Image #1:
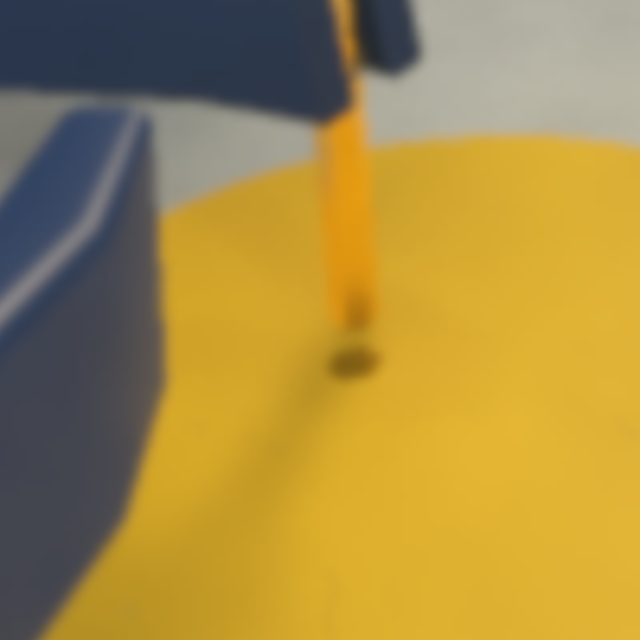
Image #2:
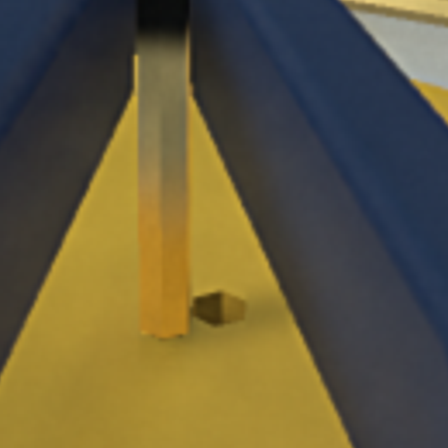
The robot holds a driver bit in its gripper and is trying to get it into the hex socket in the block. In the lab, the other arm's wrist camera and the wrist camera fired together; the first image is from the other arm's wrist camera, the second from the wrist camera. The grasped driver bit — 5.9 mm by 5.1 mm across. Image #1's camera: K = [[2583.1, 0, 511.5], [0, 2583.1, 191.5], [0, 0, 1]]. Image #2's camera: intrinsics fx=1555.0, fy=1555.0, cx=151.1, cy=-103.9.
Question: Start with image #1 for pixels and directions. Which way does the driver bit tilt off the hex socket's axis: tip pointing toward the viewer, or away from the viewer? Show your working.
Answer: If it were straight, the driver bit would be seen about 55° from end-on
It's seen about 52° from end-on
Its top leans 55 - 52 = 3° toward the viewer, so its tip points away from the viewer
So: Away

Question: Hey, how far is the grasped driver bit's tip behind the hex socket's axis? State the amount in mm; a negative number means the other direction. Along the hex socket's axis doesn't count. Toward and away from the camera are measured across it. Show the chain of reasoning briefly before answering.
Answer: Image #1: tip at [355, 317], hex socket at [354, 363]
Image #2: tip at [165, 327], hex socket at [218, 308]
Let g be the gap along the axis, d the offset away from image #1's camera, and s the offset to the right in image #1
s ≈ 1.0 mm
In image #1 it looks 5.2 mm out along the axis: 0.81 g + 0.58 d = 5.2
In image #2 it looks -2.1 mm out along the axis: 0.82 g - 0.43 d + 0.37 s = -2.1
Solving: g = 1.0 mm, d = 7.6 mm
So: 7.6
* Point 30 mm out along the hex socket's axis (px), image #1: [314, 135]
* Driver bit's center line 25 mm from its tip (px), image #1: [340, 136]
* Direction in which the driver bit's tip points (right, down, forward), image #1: [0.03, 0.81, 0.58]
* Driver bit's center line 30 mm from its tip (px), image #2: [163, 60]
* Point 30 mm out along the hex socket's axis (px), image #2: [222, 59]
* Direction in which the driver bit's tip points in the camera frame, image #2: [0.01, 0.97, 0.25]
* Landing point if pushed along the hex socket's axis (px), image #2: [165, 334]
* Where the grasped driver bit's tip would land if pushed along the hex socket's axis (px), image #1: [356, 324]
